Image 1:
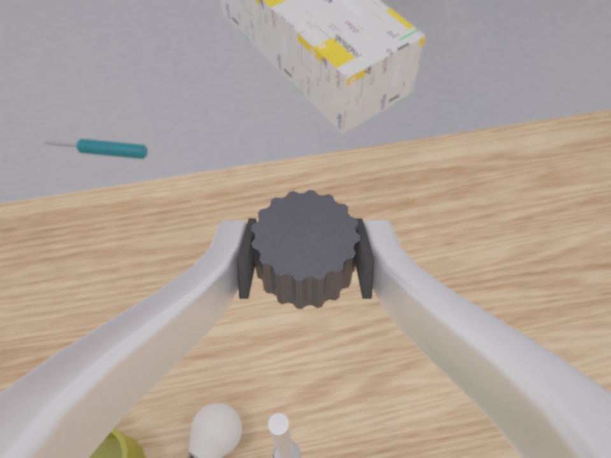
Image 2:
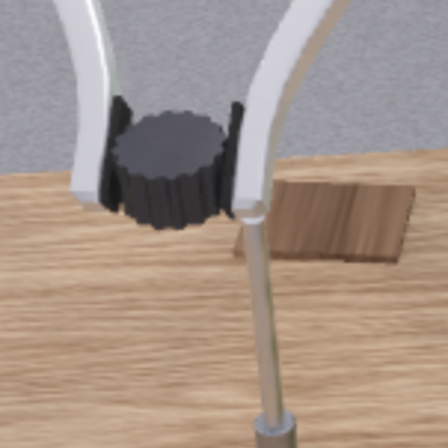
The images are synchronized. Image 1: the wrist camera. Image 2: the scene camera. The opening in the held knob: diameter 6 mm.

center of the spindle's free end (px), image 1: (278, 423)
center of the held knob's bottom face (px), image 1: (305, 263)
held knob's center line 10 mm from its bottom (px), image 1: (305, 243)
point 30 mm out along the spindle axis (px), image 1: (271, 399)
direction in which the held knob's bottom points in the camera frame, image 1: [0.00, 0.56, 0.83]
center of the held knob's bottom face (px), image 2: (177, 195)
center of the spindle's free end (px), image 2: (253, 217)
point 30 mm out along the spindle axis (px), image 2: (242, 114)
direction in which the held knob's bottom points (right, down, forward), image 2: [0.01, 0.81, 0.58]
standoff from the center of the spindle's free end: 30.0 mm
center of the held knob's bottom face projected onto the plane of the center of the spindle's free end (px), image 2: (190, 300)
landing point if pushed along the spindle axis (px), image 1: (305, 307)
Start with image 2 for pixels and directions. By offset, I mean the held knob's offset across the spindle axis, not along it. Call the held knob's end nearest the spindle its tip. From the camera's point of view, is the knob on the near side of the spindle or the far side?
The near side.
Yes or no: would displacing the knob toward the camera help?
No
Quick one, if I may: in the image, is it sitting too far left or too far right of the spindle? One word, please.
left
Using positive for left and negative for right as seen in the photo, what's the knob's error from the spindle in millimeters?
+17.0 mm
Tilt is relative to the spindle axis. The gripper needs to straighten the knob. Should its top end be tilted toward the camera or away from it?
away
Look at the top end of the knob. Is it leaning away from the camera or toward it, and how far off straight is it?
Toward the camera, 3.1 degrees
